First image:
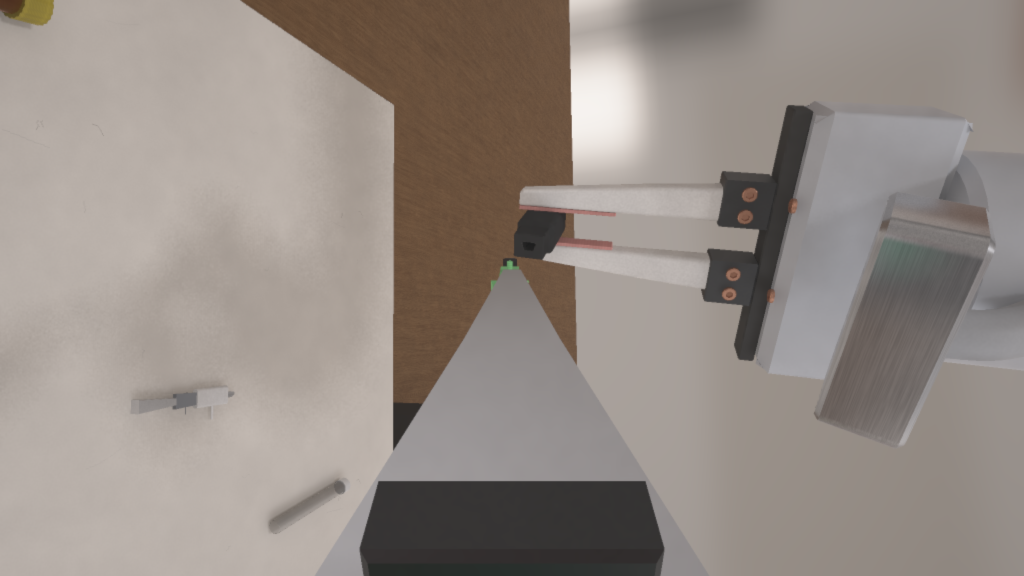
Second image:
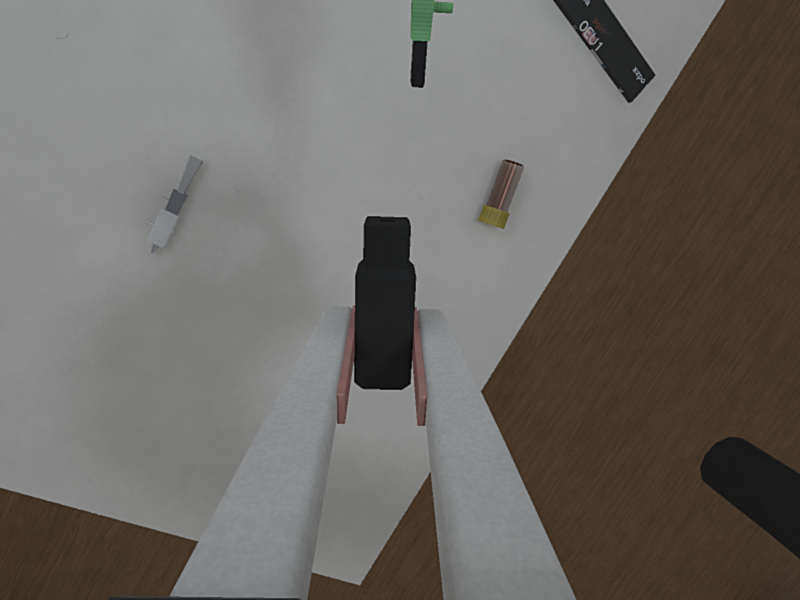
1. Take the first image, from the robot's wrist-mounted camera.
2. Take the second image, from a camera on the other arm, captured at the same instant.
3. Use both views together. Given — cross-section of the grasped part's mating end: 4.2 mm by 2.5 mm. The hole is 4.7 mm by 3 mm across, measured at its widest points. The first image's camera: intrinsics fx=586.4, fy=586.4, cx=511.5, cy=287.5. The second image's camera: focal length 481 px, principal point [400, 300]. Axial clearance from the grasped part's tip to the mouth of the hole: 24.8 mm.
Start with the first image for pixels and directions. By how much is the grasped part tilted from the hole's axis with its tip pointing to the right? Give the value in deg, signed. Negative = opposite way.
-15
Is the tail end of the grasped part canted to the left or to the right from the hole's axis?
right
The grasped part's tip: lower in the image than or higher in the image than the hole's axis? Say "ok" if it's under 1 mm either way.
higher
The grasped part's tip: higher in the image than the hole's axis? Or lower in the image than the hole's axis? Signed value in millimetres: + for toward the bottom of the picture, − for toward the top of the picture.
-4.6
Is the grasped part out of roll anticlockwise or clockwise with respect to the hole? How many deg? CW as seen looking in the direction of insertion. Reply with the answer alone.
anticlockwise, 1°
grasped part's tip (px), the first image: [509, 261]
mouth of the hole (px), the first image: [528, 246]
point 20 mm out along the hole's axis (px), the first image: [513, 268]
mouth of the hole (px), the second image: [387, 220]
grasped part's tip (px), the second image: [416, 86]
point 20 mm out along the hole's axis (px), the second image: [390, 112]
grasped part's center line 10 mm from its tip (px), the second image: [421, 23]
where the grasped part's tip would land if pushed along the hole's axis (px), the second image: [410, 221]
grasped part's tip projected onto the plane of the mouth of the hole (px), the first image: [529, 234]
